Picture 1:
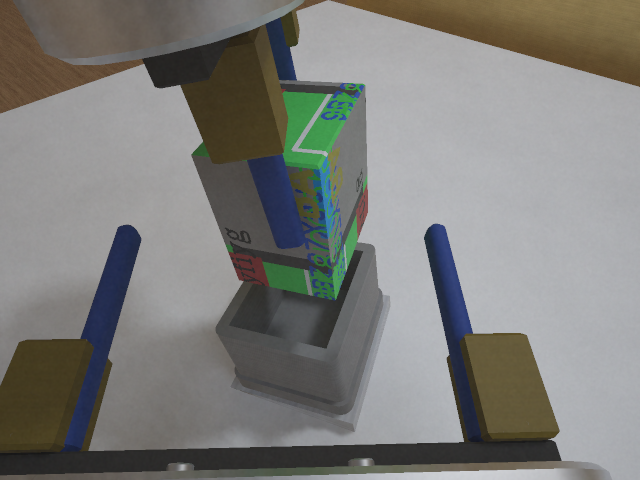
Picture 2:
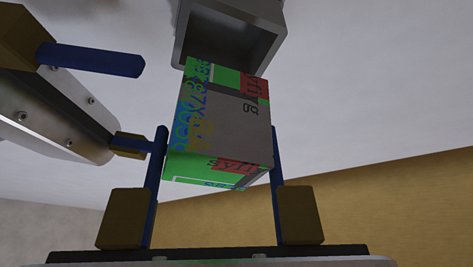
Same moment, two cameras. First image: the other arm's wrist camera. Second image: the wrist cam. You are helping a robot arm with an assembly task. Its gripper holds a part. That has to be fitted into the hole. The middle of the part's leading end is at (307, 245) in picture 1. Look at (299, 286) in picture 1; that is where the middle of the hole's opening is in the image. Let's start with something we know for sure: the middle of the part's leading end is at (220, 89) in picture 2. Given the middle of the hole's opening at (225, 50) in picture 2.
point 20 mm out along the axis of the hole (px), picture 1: (291, 256)
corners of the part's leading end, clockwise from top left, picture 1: (287, 202), (366, 214), (334, 299), (242, 280)
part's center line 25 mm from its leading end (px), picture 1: (299, 198)
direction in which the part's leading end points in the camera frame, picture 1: [0.10, 0.70, 0.71]
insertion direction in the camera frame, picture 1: [0.15, 0.72, 0.68]
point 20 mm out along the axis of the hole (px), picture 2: (225, 69)
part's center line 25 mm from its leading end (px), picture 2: (217, 120)
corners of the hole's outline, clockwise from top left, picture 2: (192, 1), (278, 34), (249, 84), (178, 63)
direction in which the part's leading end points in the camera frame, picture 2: [0.02, -0.85, 0.53]
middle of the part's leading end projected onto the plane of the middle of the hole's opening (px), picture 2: (221, 60)
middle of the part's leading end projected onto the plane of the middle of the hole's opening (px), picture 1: (318, 289)
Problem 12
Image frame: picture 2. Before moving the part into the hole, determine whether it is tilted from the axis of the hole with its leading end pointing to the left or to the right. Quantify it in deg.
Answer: right, 2°
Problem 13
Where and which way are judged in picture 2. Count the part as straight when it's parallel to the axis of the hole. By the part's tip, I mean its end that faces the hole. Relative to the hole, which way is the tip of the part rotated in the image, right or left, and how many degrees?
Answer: Right, 2 degrees
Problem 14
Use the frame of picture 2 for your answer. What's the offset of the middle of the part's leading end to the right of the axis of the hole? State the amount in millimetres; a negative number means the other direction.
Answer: -3
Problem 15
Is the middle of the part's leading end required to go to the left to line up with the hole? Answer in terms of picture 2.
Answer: no
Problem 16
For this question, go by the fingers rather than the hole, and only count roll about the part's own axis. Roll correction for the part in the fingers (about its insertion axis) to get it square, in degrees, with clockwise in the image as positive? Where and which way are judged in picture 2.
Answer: -19°
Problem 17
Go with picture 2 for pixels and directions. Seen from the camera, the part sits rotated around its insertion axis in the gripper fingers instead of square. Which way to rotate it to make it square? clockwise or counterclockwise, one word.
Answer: counterclockwise
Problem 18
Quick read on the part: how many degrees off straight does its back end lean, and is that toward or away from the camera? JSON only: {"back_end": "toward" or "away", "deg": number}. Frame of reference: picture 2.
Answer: {"back_end": "away", "deg": 3}
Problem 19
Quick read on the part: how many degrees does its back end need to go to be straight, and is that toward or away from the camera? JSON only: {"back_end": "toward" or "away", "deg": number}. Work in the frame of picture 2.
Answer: {"back_end": "toward", "deg": 3}
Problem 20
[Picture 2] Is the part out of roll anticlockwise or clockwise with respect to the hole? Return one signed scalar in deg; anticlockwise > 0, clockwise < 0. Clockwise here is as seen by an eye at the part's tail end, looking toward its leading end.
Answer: 1
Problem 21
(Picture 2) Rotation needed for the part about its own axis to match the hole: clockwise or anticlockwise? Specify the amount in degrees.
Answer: clockwise, 1°
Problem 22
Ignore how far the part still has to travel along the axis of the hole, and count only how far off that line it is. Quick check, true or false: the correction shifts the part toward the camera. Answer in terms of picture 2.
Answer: True
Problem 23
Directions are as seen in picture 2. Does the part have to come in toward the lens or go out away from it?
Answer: in
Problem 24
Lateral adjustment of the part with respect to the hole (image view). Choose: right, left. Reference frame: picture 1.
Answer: Left
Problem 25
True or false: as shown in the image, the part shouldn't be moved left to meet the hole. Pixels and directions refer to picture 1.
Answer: False
